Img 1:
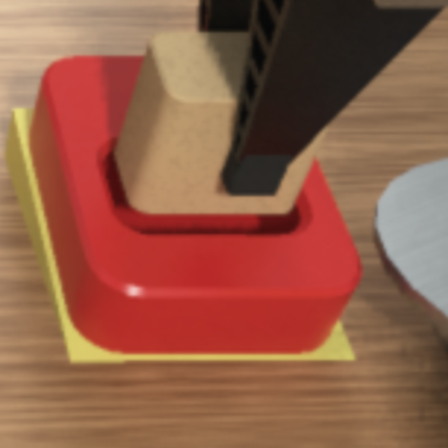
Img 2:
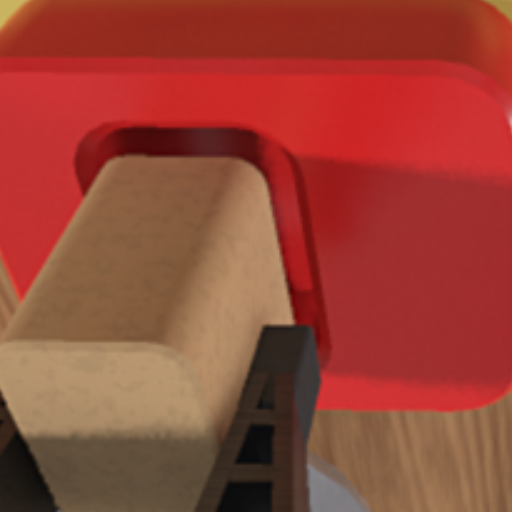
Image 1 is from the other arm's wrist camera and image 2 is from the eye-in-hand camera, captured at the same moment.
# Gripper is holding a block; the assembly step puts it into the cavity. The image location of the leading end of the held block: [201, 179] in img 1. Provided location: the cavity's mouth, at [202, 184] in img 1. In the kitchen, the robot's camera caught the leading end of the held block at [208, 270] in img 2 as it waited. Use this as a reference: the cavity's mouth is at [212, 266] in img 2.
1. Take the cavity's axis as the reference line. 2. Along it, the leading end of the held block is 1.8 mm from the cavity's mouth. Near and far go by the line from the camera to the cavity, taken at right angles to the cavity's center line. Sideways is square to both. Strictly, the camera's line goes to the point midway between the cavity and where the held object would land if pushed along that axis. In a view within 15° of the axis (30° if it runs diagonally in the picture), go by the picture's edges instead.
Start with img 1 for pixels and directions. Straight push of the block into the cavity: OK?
Yes. It's lined up and straight, so slide it straight in.

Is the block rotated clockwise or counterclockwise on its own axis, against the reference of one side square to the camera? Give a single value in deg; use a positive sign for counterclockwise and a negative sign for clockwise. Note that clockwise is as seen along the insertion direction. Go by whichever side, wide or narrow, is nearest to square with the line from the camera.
29
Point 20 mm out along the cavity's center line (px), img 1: [225, 123]
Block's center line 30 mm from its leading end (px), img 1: [237, 85]
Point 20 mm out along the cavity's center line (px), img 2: [174, 363]
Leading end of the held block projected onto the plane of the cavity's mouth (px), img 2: [211, 263]
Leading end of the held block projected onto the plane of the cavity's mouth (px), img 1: [199, 184]
